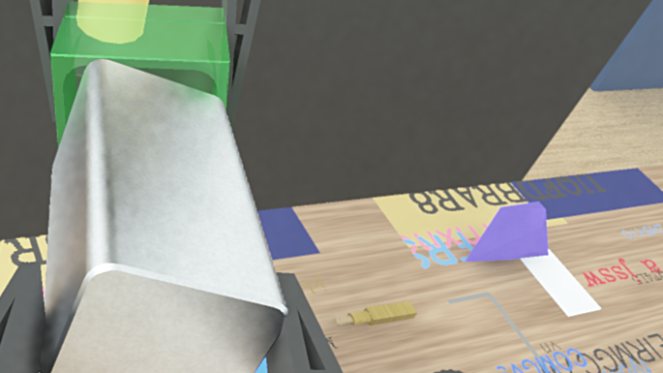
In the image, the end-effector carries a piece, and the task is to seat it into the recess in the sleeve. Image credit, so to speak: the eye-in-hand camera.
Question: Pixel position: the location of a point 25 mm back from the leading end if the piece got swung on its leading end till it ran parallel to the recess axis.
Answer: [131, 192]
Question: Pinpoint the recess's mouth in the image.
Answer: [140, 137]
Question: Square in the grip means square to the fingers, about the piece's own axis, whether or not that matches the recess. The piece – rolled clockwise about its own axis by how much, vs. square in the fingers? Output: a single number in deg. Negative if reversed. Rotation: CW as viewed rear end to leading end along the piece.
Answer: 19
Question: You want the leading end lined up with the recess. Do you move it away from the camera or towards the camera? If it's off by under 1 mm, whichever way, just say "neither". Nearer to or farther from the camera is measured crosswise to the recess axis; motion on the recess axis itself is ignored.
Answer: Away
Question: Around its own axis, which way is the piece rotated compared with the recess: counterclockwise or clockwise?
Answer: Clockwise
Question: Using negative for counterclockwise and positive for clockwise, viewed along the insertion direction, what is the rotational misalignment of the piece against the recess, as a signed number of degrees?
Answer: +20°
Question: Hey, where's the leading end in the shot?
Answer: [137, 139]
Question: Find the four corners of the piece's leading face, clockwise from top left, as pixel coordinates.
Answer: [92, 56], [226, 101], [175, 209], [51, 176]
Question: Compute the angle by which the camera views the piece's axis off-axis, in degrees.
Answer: 30
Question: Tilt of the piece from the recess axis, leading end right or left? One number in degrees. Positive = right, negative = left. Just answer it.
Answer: -6
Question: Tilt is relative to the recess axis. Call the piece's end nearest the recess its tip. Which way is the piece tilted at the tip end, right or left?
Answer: Left
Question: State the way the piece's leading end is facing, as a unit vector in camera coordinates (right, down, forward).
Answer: [-0.12, -0.64, 0.76]
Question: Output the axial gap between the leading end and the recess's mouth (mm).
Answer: 9.6
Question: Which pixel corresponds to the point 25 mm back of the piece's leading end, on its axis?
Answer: [142, 192]
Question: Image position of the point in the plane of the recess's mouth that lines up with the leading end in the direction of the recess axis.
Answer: [139, 121]
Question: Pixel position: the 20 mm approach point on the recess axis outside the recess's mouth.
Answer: [136, 176]
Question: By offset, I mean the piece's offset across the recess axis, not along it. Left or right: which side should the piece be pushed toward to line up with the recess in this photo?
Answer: right
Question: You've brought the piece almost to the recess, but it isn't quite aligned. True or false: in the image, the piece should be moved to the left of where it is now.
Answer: False
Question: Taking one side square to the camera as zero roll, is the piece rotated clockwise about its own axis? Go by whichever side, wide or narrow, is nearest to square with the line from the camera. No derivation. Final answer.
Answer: Yes
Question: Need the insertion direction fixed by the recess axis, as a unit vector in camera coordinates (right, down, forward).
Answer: [-0.01, -0.64, 0.77]
